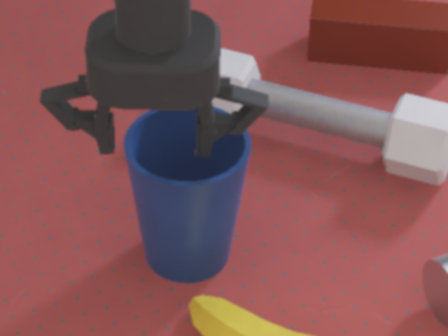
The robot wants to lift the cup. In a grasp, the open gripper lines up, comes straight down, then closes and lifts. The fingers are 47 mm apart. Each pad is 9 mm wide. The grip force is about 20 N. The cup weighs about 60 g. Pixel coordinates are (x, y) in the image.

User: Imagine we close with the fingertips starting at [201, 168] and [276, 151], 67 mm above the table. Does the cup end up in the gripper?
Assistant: Yes.
